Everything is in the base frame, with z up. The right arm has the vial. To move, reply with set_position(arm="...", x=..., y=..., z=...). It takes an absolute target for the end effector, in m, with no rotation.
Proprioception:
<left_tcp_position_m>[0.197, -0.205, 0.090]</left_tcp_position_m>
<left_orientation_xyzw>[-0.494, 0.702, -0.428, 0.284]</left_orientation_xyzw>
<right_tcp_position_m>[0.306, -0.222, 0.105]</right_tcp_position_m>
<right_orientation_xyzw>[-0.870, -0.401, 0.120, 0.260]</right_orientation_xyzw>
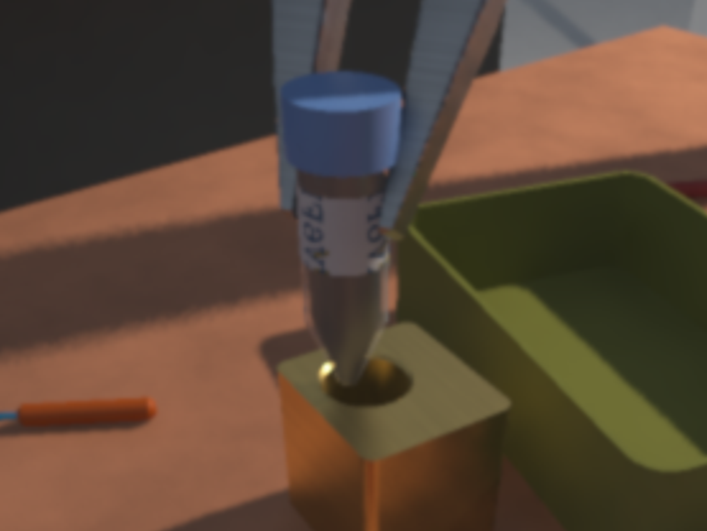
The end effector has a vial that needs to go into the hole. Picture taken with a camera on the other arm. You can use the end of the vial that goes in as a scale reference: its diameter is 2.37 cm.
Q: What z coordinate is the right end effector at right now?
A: 0.105
